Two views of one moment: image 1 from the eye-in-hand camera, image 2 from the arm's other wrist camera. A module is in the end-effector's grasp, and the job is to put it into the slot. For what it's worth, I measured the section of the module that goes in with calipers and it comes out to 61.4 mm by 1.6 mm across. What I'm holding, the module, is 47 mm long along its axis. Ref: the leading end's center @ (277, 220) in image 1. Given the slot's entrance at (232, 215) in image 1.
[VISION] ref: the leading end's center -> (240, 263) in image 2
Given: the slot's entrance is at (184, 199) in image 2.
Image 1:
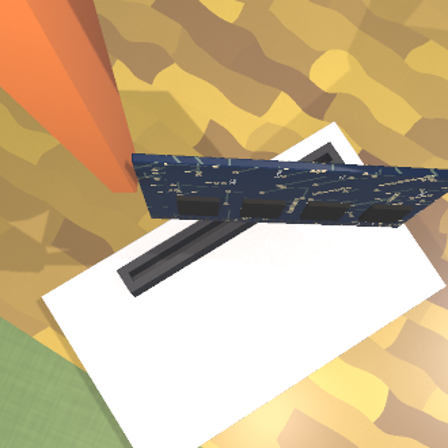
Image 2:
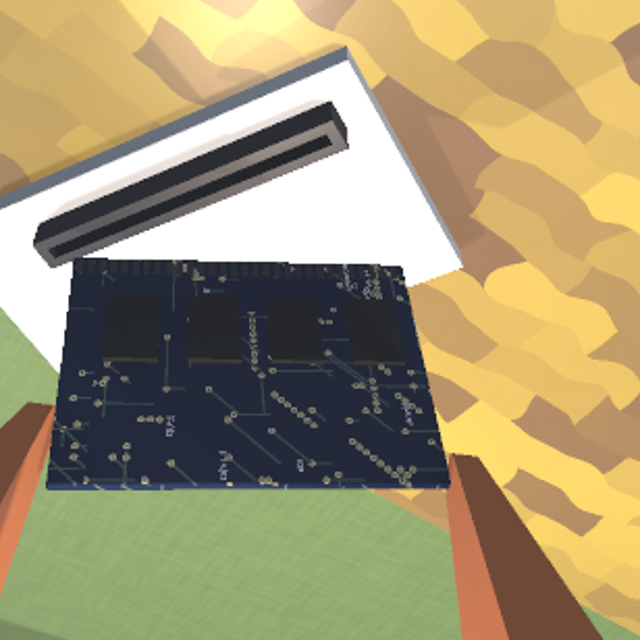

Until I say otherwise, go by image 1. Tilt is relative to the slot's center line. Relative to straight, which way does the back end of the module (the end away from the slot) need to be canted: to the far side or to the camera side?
Far side
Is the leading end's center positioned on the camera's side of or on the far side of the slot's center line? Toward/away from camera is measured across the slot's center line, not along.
Camera's side
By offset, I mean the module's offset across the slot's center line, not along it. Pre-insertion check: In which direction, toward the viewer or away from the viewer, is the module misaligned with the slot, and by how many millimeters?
Toward the viewer, 5.5 mm
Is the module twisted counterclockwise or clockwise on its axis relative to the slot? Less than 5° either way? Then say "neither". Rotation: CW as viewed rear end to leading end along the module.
Clockwise
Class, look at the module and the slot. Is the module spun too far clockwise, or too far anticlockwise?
clockwise
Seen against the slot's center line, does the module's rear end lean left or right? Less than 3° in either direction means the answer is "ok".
Right
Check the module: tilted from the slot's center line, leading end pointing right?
No
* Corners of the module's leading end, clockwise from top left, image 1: (155, 212), (393, 221), (393, 227), (155, 218)
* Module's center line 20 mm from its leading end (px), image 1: (287, 201)
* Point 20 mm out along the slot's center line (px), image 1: (228, 191)
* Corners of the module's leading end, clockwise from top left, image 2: (79, 256), (396, 264), (395, 270), (79, 262)
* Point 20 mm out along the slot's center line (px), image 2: (174, 268)
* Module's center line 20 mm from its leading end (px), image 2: (244, 347)
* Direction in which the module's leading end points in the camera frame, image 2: [-0.06, -0.59, 0.81]
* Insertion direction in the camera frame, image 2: [0.02, -0.53, 0.85]
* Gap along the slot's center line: 11.9 mm
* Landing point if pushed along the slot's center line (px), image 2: (243, 222)
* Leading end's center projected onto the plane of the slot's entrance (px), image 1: (276, 232)
